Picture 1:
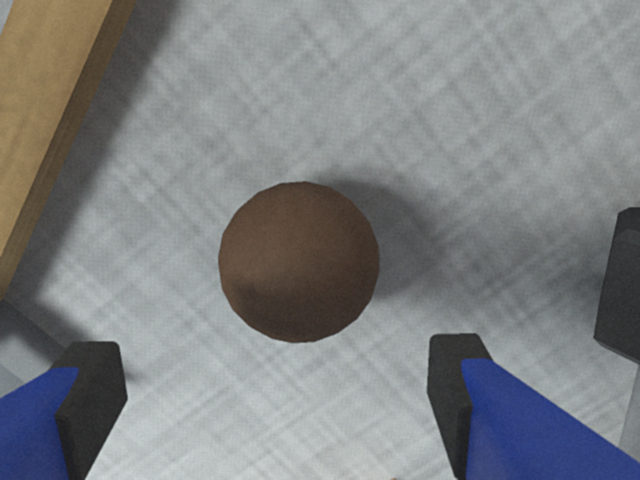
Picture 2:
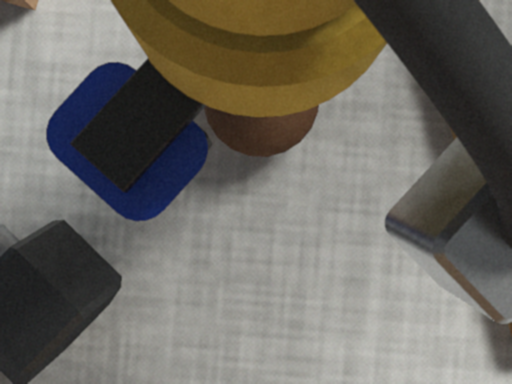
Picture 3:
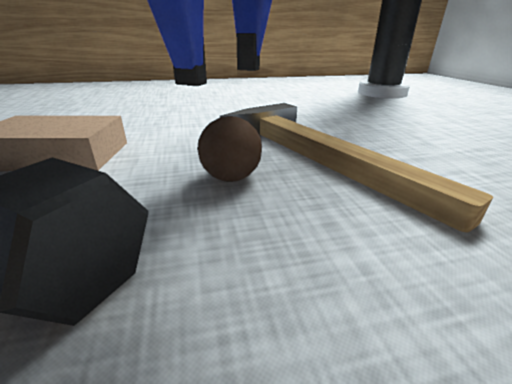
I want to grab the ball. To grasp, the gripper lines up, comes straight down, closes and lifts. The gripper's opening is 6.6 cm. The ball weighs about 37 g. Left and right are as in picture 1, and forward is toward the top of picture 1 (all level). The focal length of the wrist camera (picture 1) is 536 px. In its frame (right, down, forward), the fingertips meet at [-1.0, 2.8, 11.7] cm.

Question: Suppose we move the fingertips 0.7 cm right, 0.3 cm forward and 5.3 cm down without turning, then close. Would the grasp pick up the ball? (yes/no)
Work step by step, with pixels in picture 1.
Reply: Open fingertips: [203, 266] and [416, 261]
Their height above the table: 2.2 cm
Way in: clear.
The fingers overlap it by 2.6 cm from their tips.
Width at the pads: 4.8 cm
Once gripped, the pads press on it head-on.
Weight: about 37 g
Center of mass: [299, 262], 0.1 cm horizontally from the middle of where it's gripped
The pads can hold that.
Answer: yes
